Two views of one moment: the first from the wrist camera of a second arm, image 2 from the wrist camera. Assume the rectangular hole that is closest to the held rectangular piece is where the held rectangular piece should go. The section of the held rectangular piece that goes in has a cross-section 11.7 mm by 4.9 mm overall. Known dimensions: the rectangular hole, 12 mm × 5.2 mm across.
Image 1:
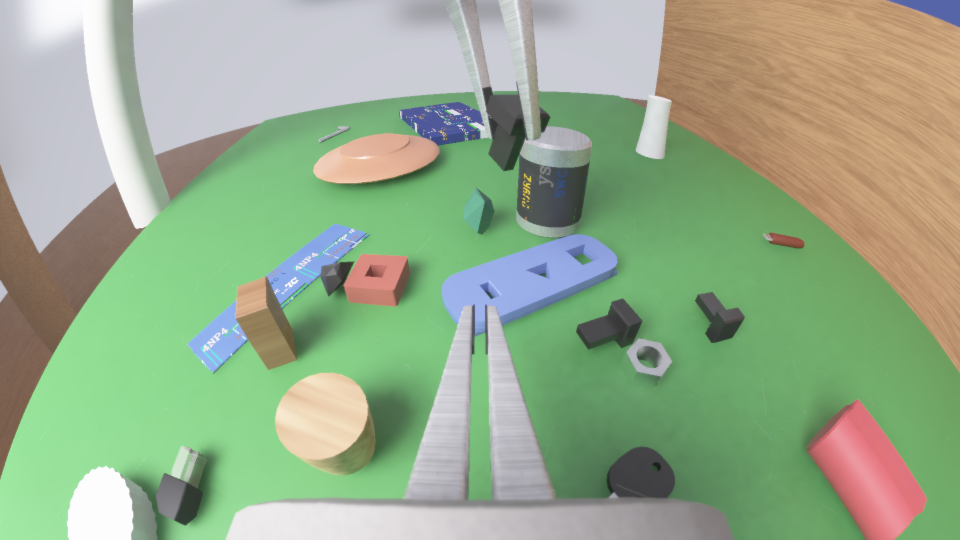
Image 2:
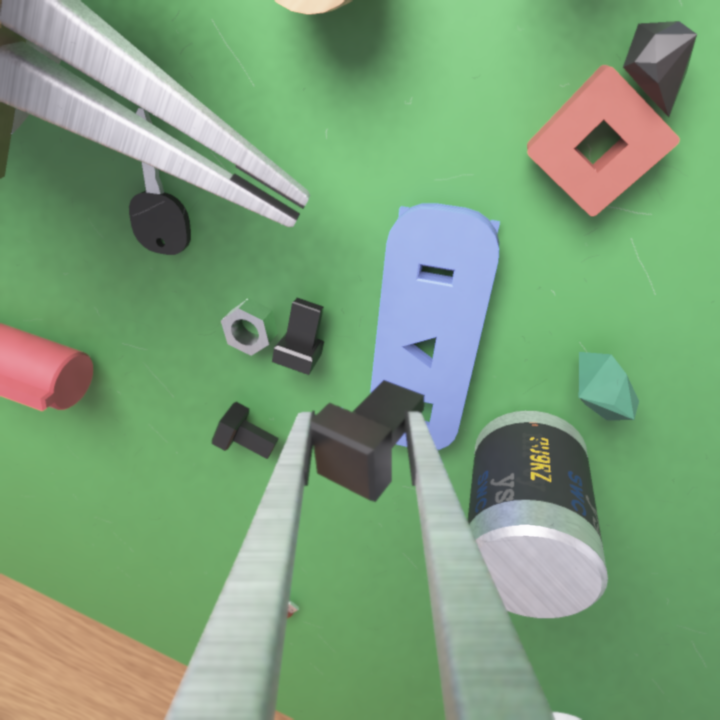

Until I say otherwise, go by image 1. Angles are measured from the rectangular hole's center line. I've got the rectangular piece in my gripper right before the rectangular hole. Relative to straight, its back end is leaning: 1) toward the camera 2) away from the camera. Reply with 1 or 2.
1

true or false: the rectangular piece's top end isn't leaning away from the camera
true

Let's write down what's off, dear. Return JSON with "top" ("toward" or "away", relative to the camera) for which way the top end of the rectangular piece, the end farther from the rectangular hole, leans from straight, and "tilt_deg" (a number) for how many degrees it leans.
{"top": "toward", "tilt_deg": 13}

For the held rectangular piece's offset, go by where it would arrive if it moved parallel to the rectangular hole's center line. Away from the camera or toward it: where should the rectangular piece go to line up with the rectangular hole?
Toward it

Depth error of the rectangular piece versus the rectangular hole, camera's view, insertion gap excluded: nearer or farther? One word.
farther

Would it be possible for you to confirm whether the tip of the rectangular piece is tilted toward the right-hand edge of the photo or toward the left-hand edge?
It is tilted toward the left-hand edge.

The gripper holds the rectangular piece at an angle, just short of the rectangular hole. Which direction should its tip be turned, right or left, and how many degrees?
Right, 15 degrees

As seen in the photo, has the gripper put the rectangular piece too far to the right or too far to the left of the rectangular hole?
It has put it too far to the right.

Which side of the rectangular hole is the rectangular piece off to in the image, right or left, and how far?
Right, 3.5 mm

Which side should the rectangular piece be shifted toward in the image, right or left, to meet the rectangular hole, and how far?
Left, 3.5 mm

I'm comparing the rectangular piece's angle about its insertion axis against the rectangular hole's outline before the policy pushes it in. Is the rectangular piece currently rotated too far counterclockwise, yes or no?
Yes.
